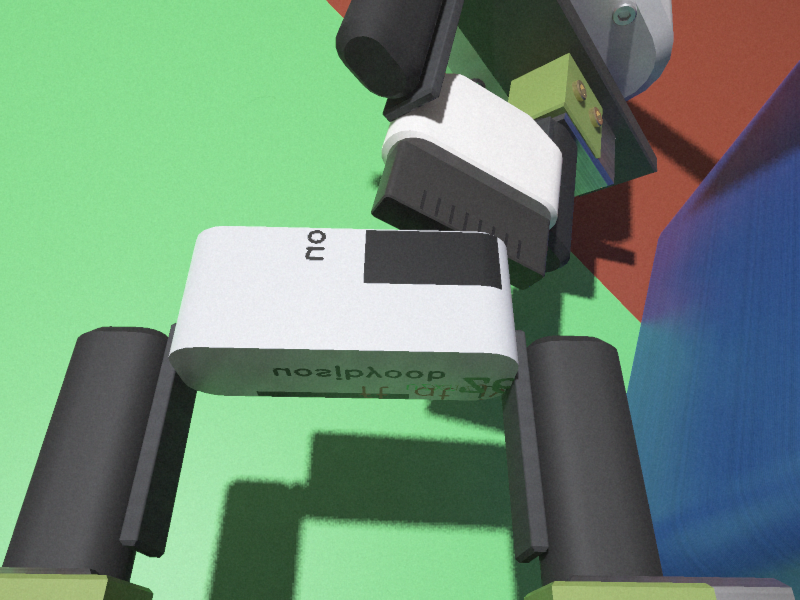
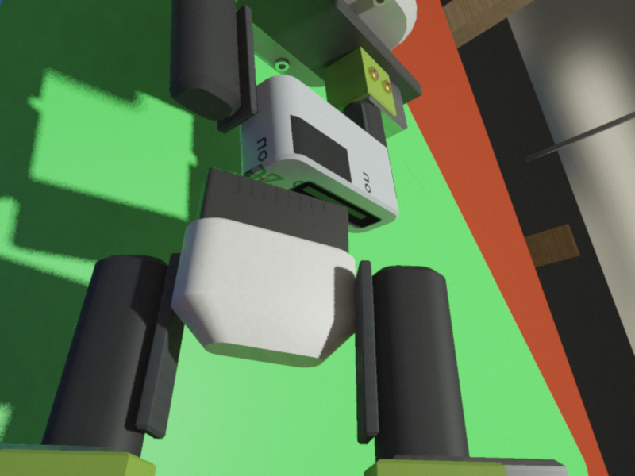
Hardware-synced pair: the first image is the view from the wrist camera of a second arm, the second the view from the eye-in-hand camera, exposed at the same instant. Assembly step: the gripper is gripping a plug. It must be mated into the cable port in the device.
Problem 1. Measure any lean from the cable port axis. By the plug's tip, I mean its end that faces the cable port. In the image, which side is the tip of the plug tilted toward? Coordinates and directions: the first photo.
Left

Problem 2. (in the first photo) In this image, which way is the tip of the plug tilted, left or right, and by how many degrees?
Left, 11.3 degrees

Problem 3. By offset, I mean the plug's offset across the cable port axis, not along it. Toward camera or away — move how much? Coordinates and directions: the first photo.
1.2 mm toward the camera.

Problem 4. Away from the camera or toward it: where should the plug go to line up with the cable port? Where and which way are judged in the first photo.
Toward it

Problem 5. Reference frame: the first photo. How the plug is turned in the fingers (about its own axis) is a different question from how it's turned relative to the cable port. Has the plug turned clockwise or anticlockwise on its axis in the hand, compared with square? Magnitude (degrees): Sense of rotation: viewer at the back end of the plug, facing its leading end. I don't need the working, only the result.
23.4 degrees clockwise

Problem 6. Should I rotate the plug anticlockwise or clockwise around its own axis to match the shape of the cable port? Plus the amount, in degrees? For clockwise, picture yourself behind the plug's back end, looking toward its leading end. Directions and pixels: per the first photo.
25.9 degrees clockwise

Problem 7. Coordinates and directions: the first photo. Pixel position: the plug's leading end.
[459, 246]

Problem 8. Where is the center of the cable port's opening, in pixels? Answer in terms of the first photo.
[330, 258]

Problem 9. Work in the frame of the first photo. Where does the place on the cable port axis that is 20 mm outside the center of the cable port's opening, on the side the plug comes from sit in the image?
[339, 158]

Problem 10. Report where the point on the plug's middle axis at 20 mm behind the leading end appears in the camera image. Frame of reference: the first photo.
[477, 153]

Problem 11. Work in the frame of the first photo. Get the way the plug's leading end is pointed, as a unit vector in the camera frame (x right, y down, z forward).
[-0.21, 0.83, -0.52]

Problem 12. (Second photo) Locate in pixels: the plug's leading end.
[278, 196]

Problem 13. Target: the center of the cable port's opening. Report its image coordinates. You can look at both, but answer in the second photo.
[337, 207]

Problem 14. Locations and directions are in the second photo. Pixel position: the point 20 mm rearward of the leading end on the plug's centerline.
[270, 290]

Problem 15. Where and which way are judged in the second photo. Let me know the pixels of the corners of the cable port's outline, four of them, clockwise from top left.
[283, 192], [308, 180], [382, 220], [360, 228]

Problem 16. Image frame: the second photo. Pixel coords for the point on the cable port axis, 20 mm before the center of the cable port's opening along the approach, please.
[348, 293]

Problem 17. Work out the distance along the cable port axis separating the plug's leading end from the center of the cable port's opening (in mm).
3.4

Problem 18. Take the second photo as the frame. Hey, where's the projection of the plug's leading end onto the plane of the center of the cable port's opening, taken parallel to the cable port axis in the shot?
[276, 180]

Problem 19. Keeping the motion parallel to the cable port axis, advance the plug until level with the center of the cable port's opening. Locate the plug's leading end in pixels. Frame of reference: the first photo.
[460, 265]

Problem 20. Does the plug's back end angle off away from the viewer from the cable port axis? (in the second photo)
no

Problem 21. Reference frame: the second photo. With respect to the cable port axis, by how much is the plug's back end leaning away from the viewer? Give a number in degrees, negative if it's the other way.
-9.1
